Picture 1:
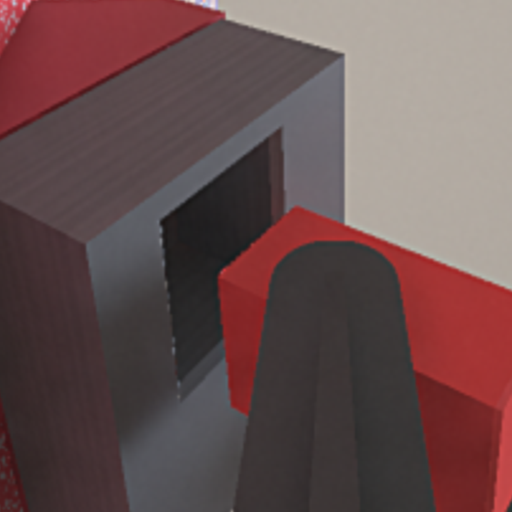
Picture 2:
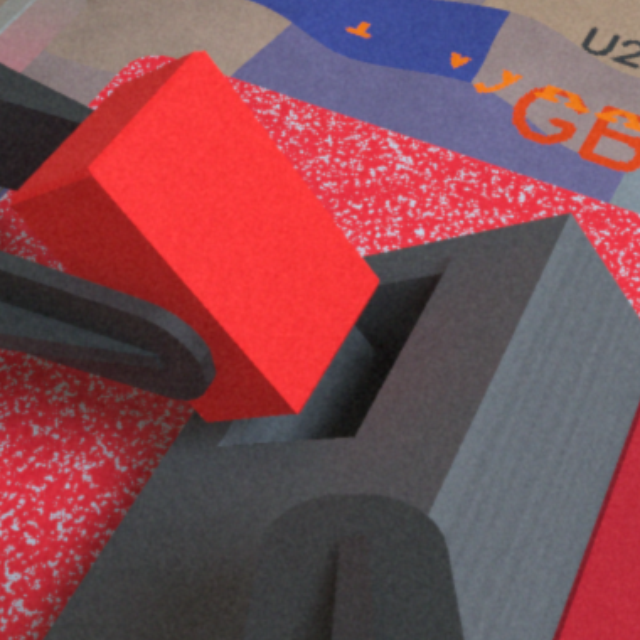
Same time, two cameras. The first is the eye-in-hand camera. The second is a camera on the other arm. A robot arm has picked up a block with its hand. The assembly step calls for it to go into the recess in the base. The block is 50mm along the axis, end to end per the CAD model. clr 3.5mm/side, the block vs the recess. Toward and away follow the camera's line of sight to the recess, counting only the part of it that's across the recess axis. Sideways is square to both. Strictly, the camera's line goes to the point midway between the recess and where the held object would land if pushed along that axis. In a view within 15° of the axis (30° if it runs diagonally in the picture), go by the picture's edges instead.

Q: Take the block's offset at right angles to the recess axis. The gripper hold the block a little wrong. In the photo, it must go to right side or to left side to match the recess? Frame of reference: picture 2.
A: Right side
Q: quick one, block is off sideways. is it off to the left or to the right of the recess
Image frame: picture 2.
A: to the left
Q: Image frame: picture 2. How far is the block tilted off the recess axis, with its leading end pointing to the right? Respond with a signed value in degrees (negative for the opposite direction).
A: -1
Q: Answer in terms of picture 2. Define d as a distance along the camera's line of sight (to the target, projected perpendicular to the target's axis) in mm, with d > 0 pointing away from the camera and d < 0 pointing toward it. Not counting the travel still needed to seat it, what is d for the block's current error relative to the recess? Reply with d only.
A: -3.6
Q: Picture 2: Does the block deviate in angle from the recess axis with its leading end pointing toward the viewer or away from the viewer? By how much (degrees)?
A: 1° toward
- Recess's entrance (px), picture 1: (232, 261)
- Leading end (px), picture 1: (259, 302)
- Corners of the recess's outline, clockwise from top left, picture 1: (168, 223), (276, 138), (282, 289), (186, 389)
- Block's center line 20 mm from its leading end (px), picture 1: (352, 347)
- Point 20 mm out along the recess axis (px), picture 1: (323, 304)
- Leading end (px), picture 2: (296, 354)
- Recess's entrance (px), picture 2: (335, 350)
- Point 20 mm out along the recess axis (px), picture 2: (267, 269)
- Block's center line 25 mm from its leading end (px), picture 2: (206, 246)
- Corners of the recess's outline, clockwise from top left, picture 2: (323, 287), (440, 264), (350, 428), (230, 437)
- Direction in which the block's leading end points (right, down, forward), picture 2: [0.55, 0.72, 0.42]
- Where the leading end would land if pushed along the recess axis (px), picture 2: (317, 379)
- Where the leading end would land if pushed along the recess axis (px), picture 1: (233, 289)
